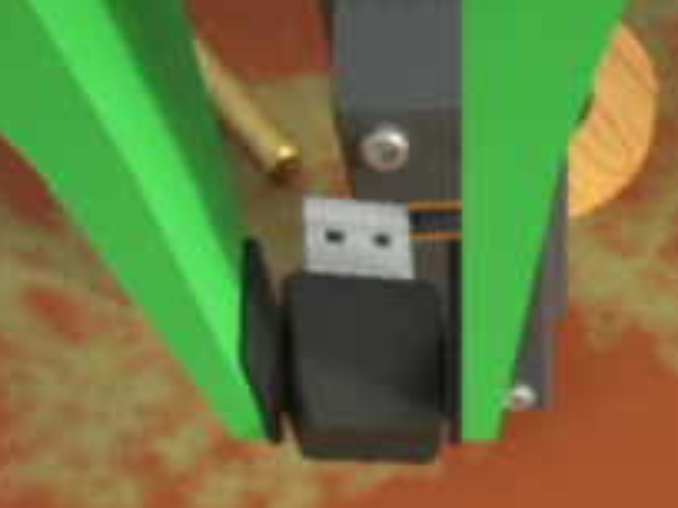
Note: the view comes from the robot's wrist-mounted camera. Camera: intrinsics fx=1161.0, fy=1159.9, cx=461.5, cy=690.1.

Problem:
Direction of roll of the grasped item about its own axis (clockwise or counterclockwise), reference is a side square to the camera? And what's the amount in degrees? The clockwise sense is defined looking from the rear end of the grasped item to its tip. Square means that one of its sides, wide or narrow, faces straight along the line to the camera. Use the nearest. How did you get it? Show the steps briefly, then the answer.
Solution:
Across its tip, its midline runs from [300, 210] to [404, 219]
Square to the camera, that would run from [300, 217] to [404, 212]
So it's rolled about 10° clockwise
So: 10° clockwise
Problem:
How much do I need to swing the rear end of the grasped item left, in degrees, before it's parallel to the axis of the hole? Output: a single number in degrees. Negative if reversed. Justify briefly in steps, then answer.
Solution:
Tip at [352, 215]
30 mm back along its center line: [370, 431]
If it were straight, that would be at [342, 444]
The difference has a component of 28.4 px right
At about 9.46 px/mm, that's 28.4 / 9.46 = 3.0 mm
Its rear end leans asin(3.0 / 30) = 6° that way, so its tip points left
So: 6
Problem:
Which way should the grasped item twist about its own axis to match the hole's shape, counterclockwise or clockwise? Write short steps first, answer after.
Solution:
Across its tip, its midline runs from [300, 210] to [404, 219]
Matched to the hole, that would run from [301, 221] to [404, 208]
So it's rolled about 16° clockwise
So: Counterclockwise
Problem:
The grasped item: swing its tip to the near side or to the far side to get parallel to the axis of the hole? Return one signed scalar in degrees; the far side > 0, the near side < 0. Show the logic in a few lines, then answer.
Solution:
Tip at [352, 215]
30 mm back along its center line: [370, 431]
If it were straight, that would be at [342, 444]
The difference has a component of 11.7 px to the near side
At about 4.91 px/mm, that's 11.7 / 4.91 = 2.4 mm
Its rear end leans asin(2.4 / 30) = 5° that way, so its tip points to the far side
So: -5
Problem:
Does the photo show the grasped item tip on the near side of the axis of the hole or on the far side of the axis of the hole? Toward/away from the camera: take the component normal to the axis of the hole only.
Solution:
Near side
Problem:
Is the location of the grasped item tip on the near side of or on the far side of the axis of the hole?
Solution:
Near side
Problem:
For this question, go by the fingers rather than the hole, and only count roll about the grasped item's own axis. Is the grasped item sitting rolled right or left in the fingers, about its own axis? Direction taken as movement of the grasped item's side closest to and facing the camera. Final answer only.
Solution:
Right
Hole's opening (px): [456, 220]
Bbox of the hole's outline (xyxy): [406, 204, 506, 235]
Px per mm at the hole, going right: 7.9
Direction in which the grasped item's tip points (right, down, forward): [-0.10, -0.92, 0.38]
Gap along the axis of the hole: 9.3 mm
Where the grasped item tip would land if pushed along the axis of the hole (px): [355, 150]
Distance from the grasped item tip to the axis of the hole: 16.5 mm
